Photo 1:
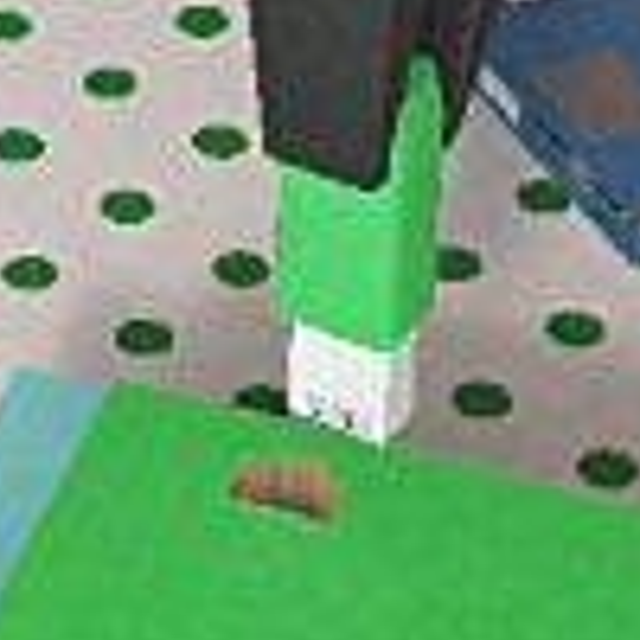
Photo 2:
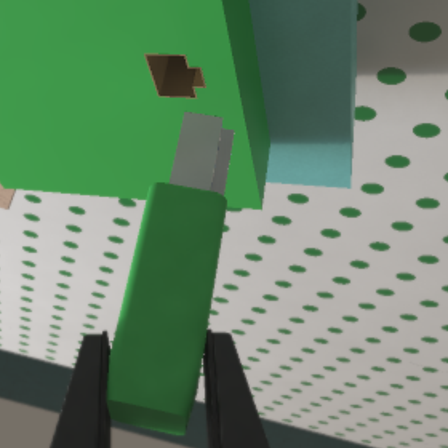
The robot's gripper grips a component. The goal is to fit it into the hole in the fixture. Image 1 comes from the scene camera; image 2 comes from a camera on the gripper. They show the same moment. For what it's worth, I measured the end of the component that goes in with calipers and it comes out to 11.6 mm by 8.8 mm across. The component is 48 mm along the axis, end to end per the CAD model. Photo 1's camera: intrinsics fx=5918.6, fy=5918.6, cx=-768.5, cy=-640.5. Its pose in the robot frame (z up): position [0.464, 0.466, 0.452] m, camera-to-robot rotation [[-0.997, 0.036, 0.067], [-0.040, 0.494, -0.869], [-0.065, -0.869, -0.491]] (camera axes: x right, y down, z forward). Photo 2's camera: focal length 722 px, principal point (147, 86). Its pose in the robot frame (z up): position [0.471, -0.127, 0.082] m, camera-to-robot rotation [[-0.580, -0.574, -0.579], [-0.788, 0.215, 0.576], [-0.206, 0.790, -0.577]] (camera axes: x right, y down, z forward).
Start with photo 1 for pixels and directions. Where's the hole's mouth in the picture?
(286, 489)
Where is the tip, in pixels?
(350, 413)
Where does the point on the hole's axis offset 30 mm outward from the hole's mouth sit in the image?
(292, 279)
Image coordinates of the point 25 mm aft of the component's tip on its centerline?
(357, 236)
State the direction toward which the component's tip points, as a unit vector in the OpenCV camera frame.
[0.06, 0.87, 0.49]
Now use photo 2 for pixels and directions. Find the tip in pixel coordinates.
(202, 131)
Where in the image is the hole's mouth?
(171, 76)
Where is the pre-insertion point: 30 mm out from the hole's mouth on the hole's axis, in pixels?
(135, 227)
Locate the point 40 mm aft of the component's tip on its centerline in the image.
(157, 361)
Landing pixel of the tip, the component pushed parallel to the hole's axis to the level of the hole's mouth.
(209, 95)
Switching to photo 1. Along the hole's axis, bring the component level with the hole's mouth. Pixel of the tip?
(348, 467)
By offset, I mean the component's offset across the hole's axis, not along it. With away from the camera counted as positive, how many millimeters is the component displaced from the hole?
4.5 mm
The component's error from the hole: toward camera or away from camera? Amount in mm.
Away from camera, 4.5 mm.
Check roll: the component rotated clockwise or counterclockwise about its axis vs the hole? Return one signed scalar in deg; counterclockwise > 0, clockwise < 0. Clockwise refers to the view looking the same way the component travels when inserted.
-11
